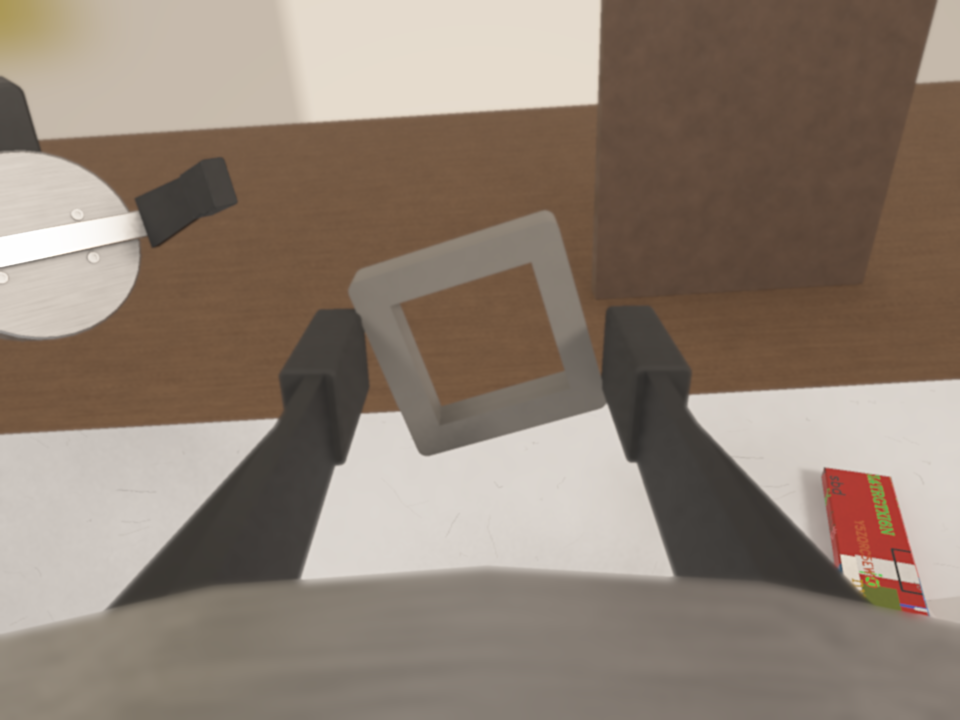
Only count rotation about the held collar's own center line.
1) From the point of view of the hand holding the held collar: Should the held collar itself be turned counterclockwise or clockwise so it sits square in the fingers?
Clockwise
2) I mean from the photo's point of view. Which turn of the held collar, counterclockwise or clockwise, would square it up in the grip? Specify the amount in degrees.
Clockwise, 17°
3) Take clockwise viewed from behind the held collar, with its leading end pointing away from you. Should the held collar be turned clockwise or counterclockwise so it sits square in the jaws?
Clockwise
